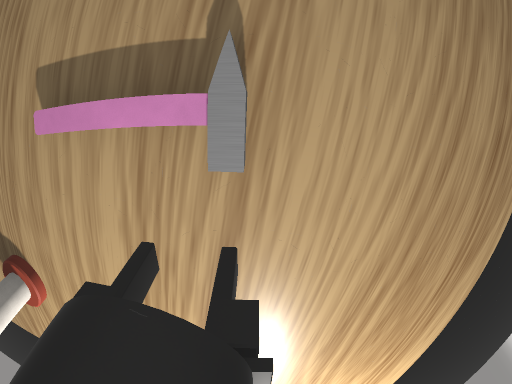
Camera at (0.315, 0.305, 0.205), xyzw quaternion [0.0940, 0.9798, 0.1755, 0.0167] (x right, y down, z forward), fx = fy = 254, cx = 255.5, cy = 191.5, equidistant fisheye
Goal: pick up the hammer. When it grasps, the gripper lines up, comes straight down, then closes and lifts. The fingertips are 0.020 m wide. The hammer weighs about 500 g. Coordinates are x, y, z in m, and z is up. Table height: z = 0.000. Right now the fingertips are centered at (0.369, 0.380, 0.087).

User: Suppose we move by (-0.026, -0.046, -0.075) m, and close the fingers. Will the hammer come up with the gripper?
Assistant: Yes.

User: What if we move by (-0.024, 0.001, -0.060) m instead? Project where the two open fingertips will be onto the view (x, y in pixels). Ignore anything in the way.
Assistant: (211, 209) and (261, 210)

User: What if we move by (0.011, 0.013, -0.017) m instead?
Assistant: (158, 258) and (214, 262)

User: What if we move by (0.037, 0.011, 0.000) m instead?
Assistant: (117, 274) and (171, 280)

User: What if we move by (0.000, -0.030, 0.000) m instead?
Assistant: (139, 210) and (208, 213)

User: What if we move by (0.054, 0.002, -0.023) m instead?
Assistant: (107, 247) and (153, 252)

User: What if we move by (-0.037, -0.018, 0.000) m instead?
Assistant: (208, 220) and (283, 222)

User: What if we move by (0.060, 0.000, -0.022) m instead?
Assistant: (100, 246) and (145, 251)

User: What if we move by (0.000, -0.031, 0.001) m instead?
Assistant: (138, 210) and (207, 213)
